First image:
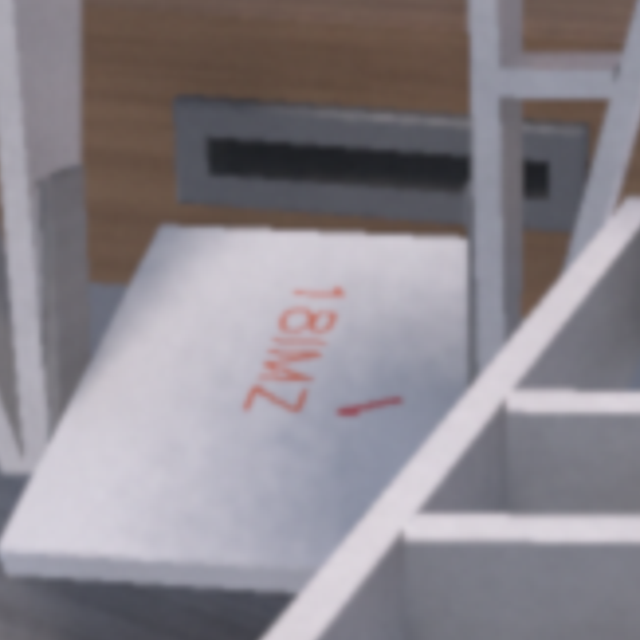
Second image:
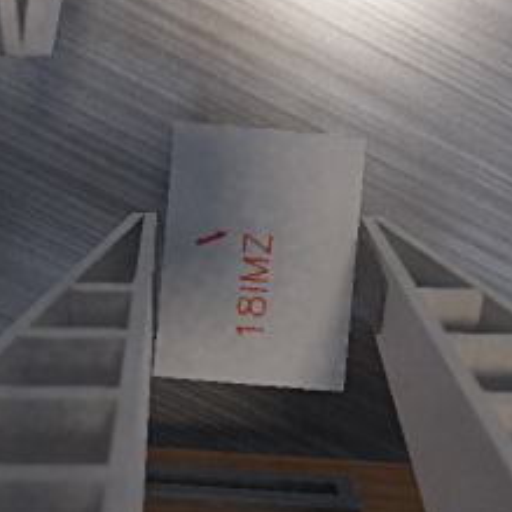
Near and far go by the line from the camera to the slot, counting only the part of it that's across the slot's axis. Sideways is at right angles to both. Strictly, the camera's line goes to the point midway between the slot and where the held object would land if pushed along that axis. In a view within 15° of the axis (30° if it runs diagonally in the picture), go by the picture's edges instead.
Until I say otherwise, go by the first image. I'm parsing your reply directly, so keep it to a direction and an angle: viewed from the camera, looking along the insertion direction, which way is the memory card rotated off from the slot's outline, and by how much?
counterclockwise 3°
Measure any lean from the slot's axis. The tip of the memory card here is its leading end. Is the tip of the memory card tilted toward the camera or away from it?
toward
